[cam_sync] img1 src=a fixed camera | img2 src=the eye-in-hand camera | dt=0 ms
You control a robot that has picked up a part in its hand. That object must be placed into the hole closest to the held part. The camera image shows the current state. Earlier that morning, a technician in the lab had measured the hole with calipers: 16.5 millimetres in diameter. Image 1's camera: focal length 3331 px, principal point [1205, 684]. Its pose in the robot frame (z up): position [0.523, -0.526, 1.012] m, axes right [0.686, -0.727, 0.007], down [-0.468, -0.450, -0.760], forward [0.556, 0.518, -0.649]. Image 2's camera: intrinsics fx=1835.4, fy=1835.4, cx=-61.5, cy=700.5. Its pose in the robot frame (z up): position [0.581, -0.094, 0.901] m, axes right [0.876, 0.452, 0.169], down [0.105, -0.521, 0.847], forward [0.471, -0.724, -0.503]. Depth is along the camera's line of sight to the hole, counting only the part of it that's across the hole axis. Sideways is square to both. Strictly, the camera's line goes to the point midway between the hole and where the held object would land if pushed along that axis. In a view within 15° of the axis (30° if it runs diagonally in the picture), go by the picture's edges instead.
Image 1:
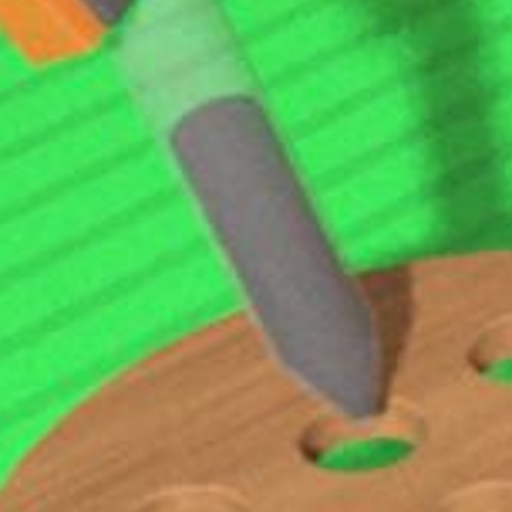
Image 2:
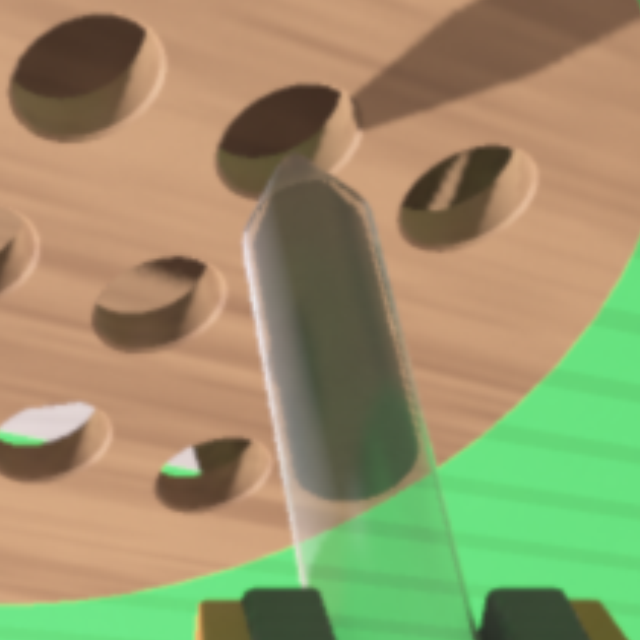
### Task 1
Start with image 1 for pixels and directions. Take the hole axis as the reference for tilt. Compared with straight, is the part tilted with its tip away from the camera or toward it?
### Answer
It's tilted with its tip away from the camera.
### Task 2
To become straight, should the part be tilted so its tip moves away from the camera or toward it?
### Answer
It should be tilted so its tip moves toward the camera.
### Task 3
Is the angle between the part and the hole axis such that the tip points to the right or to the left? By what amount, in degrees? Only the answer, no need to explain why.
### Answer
Right, 13°
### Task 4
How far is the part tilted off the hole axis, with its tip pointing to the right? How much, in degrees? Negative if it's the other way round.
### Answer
13
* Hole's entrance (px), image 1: [362, 433]
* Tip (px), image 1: [364, 416]
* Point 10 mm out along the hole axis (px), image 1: [351, 371]
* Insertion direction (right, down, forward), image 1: [-0.01, 0.76, 0.65]
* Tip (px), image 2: [294, 167]
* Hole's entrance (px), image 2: [288, 144]
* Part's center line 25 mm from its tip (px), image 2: [322, 303]
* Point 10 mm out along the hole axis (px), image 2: [312, 205]
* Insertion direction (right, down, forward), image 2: [-0.17, -0.85, 0.50]
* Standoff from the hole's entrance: 3.0 mm
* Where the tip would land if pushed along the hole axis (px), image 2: [287, 149]
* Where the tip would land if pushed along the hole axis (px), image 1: [368, 434]
